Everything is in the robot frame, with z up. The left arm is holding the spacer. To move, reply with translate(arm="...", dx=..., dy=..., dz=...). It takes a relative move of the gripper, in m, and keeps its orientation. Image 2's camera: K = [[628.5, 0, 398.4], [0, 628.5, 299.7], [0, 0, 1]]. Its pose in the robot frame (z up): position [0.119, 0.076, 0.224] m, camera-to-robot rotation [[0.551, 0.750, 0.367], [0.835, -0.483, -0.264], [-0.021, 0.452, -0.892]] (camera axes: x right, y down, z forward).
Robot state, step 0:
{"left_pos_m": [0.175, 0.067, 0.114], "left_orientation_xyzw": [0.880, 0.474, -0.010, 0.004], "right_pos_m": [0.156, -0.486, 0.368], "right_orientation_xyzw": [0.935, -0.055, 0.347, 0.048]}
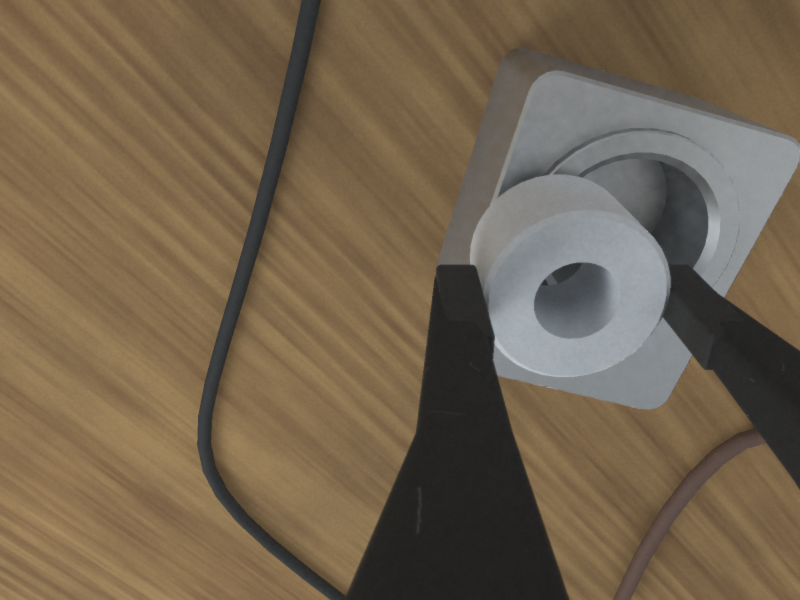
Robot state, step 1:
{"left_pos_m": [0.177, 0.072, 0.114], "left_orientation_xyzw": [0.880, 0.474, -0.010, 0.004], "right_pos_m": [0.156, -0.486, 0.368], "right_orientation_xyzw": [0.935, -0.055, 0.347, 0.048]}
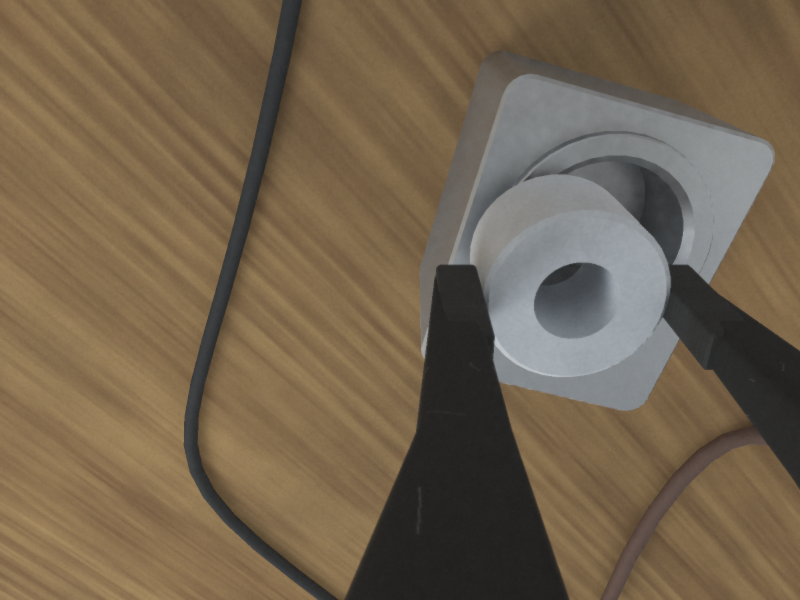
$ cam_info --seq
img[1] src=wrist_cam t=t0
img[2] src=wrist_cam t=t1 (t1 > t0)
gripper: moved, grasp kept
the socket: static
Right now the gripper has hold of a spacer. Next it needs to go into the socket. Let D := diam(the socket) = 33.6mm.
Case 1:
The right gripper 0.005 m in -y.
translate(arm="right", dx=0.000, dy=-0.005, dz=0.000)
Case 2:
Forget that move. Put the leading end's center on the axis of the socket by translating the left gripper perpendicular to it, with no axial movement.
translate(arm="left", dx=0.005, dy=0.010, dz=0.000)
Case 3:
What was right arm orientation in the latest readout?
[0.935, -0.055, 0.347, 0.048]
